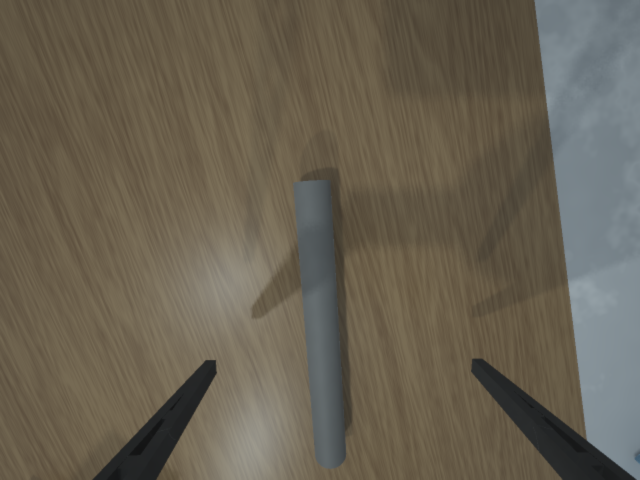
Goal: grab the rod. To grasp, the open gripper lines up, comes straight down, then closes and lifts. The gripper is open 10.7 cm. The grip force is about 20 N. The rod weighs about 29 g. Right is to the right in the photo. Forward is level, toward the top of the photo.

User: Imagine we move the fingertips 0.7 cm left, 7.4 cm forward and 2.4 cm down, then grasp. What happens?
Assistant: It's held firmly, and lifts cleanly.
